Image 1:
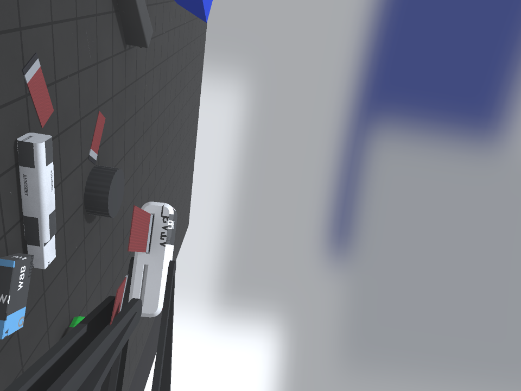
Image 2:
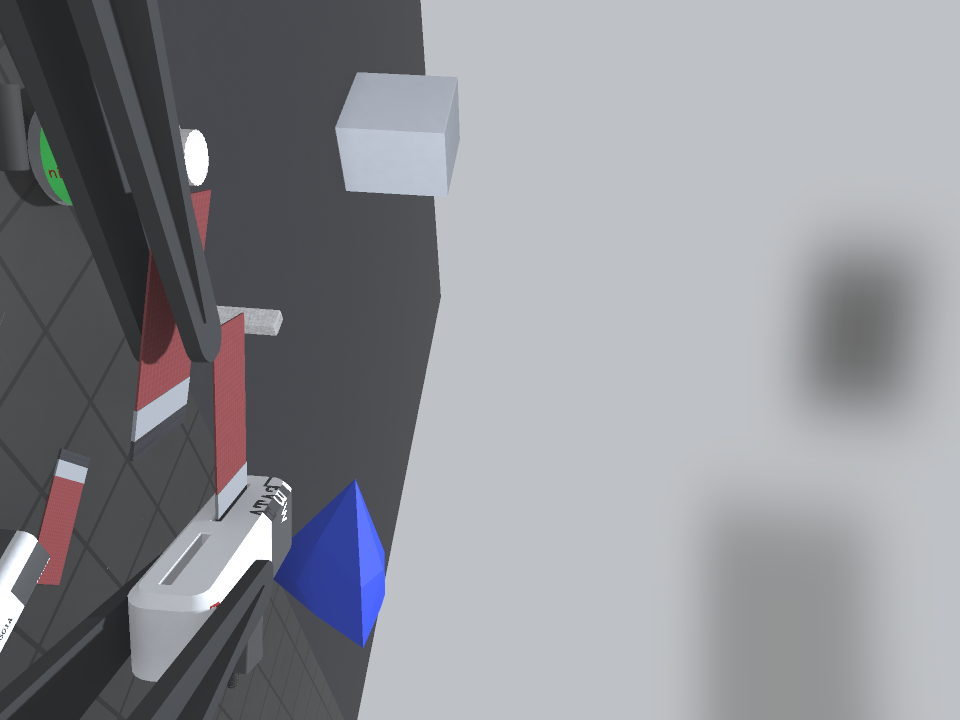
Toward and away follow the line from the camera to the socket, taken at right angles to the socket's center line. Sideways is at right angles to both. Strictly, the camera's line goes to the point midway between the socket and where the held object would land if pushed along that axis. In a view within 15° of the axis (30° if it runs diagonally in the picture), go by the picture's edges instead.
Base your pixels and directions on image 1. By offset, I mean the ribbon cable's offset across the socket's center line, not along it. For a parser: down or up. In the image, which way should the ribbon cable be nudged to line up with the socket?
up

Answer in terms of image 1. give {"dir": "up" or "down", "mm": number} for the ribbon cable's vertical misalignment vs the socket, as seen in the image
{"dir": "down", "mm": 3.0}

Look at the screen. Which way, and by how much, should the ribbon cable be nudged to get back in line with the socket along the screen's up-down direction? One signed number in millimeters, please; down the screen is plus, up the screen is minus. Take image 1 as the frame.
-3.0 mm

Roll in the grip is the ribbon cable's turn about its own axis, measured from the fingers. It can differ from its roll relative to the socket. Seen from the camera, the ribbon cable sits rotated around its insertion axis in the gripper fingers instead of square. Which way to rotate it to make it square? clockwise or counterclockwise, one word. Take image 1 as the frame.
counterclockwise

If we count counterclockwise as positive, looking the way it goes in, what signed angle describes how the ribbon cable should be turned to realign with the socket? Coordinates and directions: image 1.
4°

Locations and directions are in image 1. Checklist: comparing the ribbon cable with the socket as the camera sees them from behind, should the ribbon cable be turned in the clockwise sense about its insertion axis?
No

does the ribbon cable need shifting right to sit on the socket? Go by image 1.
yes

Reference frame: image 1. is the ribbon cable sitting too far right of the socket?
no

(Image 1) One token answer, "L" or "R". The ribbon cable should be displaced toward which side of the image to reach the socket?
R

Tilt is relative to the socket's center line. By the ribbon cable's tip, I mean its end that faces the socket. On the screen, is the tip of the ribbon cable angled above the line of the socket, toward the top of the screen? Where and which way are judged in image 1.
Yes

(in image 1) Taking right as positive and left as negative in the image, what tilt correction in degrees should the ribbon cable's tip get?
9°

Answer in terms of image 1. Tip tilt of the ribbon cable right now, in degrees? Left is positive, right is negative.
+9°

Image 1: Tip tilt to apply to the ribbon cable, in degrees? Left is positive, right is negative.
-9°
